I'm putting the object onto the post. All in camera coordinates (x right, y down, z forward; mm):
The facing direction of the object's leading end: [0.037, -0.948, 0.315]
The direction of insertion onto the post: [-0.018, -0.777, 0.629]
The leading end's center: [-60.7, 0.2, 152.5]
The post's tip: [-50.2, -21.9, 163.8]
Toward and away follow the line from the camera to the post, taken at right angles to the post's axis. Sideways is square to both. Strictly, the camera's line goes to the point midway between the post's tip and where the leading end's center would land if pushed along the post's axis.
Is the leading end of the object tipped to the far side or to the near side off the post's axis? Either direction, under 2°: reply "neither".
Near side
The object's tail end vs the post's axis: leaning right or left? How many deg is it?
Right, 6°
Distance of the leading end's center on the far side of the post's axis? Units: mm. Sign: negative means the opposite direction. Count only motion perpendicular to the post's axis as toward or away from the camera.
9.3
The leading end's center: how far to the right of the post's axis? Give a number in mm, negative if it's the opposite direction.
-7.8
